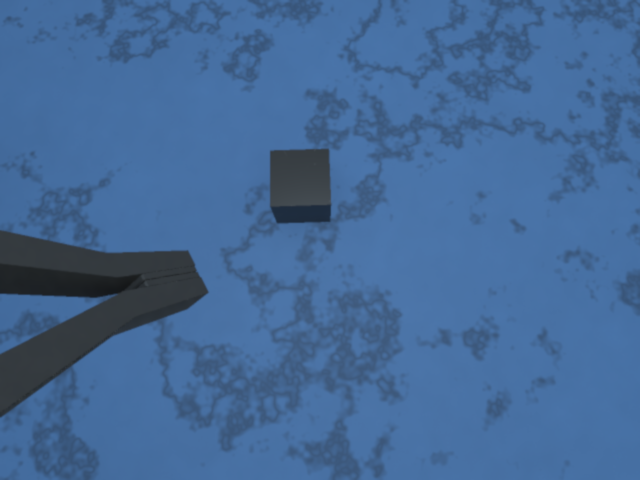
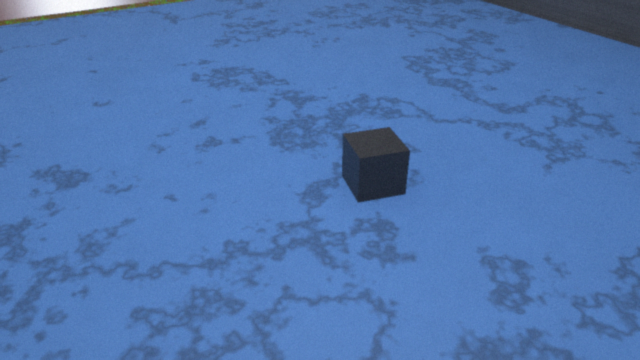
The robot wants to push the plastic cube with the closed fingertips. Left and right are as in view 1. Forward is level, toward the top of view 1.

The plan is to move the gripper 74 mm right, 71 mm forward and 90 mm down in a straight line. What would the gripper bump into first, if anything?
Nothing
